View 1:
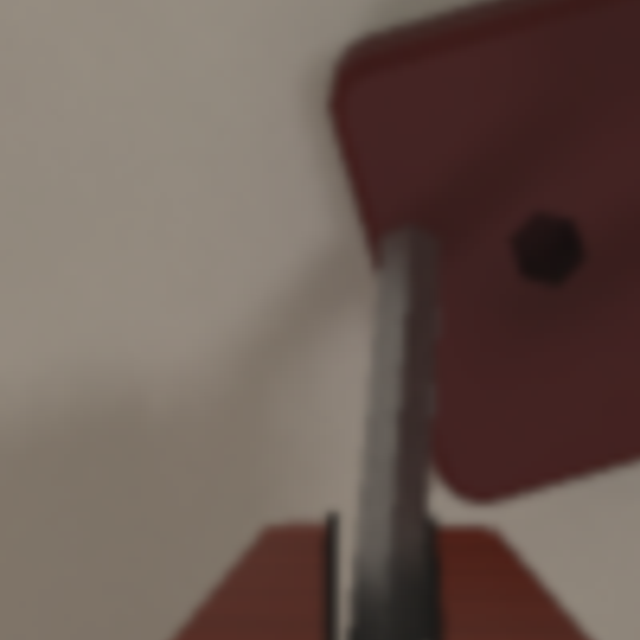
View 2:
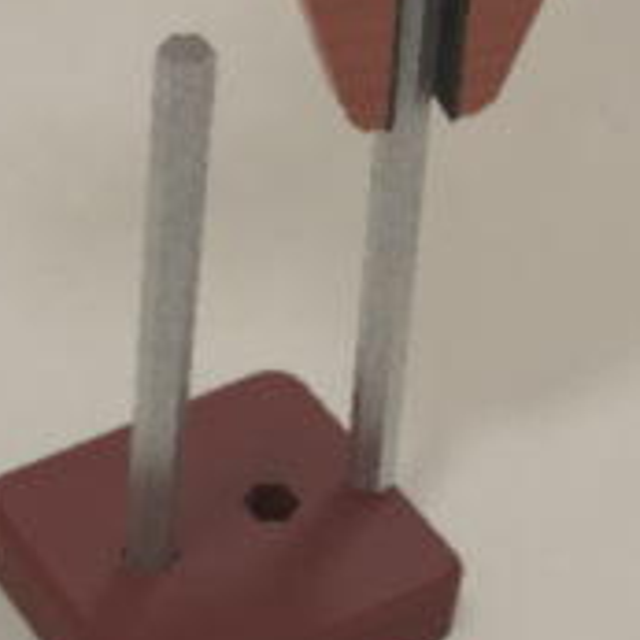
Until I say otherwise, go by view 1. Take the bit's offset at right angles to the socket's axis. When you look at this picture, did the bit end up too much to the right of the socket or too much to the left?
left

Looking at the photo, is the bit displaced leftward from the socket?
Yes

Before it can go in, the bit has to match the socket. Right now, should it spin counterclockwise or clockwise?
counterclockwise

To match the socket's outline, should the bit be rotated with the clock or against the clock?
against

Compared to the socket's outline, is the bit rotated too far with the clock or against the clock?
with

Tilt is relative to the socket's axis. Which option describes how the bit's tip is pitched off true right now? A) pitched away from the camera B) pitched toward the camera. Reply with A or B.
B

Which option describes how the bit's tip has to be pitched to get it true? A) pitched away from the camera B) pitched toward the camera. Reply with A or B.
A
